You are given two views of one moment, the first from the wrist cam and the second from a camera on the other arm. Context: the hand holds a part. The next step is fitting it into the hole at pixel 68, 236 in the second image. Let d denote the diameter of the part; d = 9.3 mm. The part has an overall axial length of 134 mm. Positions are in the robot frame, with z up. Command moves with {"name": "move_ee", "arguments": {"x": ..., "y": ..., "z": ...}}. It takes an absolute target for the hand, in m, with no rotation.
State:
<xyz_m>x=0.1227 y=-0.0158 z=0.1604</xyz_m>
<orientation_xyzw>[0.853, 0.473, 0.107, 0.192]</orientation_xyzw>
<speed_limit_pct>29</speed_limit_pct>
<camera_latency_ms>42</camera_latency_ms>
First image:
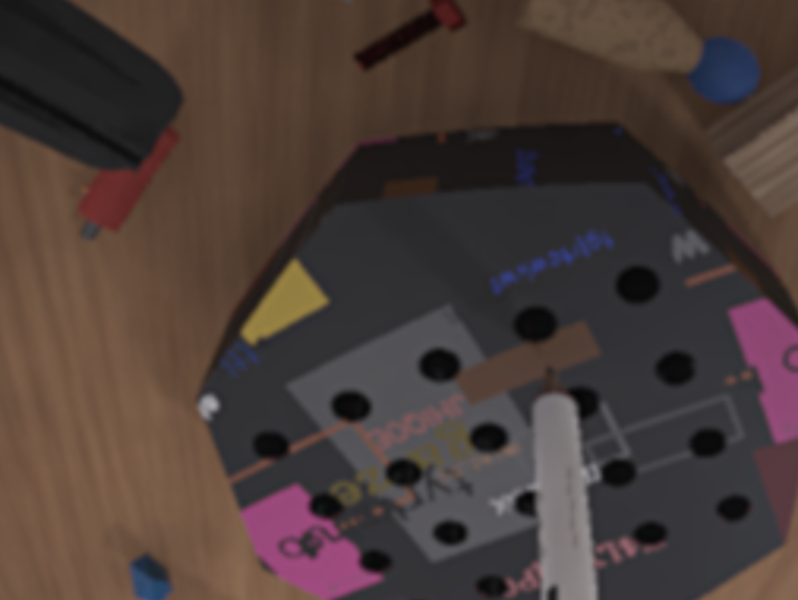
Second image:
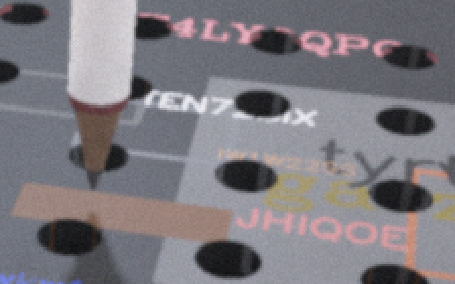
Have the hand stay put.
{"name": "move_ee", "arguments": {"x": 0.1227, "y": -0.0158, "z": 0.1604}}
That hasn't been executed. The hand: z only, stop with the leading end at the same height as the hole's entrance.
{"name": "move_ee", "arguments": {"x": 0.1227, "y": -0.0158, "z": 0.1577}}
